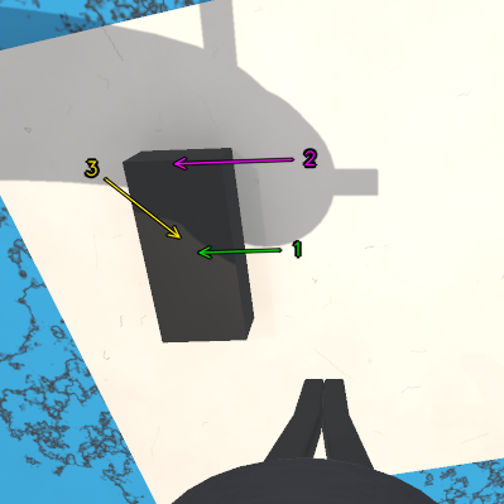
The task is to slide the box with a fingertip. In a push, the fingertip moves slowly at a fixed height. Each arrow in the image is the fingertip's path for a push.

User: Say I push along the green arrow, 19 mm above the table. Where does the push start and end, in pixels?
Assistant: From [279, 250] to [199, 252]

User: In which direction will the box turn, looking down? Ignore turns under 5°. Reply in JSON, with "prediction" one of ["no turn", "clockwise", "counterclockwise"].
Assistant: {"prediction": "no turn"}
